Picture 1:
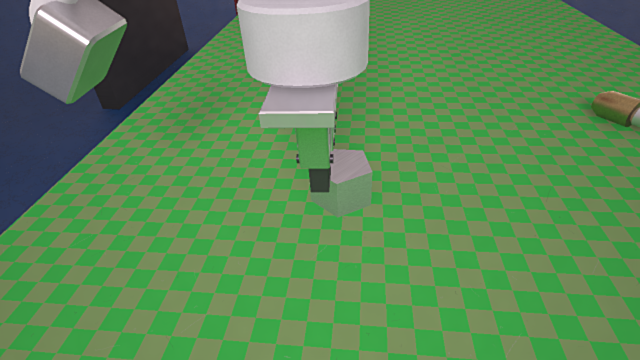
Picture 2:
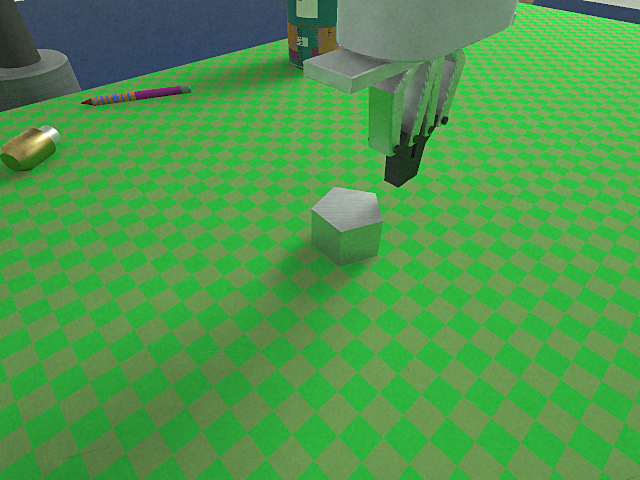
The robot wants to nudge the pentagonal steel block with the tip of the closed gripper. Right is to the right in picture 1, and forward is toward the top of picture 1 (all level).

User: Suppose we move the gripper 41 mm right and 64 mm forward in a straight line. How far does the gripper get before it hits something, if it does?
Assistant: All the way
